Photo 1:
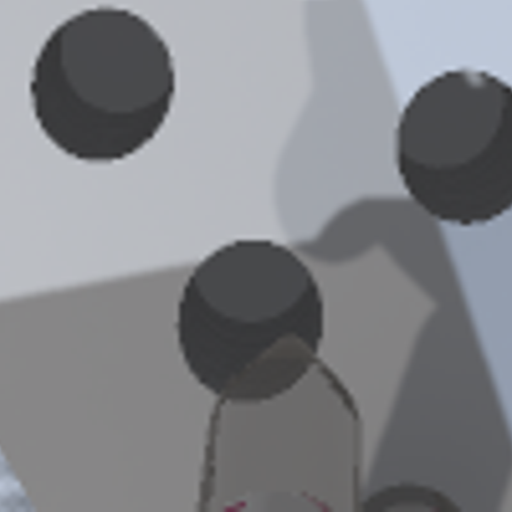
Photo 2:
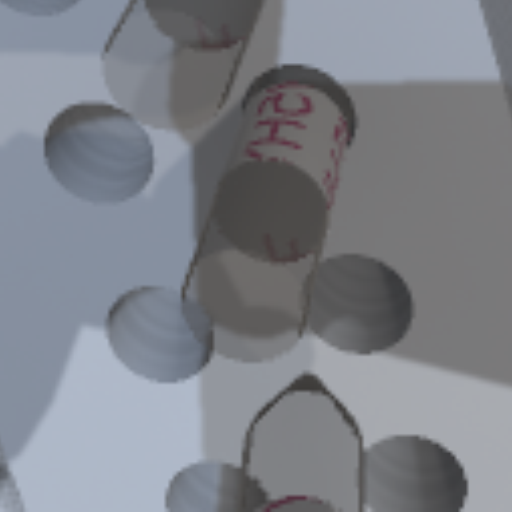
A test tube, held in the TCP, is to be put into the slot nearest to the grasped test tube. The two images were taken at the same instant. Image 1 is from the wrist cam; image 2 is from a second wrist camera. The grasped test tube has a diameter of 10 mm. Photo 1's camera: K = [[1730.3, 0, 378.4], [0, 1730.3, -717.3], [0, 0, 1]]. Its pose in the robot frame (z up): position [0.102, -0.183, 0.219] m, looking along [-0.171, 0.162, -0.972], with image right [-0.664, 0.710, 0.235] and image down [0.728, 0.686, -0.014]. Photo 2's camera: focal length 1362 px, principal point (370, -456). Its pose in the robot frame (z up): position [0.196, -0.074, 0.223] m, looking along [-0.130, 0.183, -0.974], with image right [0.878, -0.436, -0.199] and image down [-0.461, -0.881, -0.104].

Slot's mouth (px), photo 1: (250, 320)
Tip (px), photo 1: (290, 352)
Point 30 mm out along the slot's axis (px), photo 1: (245, 475)
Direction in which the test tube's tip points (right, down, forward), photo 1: [-0.01, 0.02, 1.00]
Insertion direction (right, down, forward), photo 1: [-0.06, 0.27, 0.96]
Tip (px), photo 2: (307, 387)
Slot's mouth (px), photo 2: (356, 304)
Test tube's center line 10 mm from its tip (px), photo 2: (303, 460)
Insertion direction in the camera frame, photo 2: [0.12, -0.19, 0.97]
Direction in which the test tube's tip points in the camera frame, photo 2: [-0.01, 0.02, 1.00]
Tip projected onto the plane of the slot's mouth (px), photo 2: (326, 299)
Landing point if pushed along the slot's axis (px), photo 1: (288, 307)

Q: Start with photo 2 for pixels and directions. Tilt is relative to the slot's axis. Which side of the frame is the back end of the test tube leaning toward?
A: Right

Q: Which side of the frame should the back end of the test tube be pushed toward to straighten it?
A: Left

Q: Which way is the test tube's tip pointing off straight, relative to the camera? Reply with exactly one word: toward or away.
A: away

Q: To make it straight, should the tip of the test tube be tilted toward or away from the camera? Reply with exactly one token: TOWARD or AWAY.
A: TOWARD
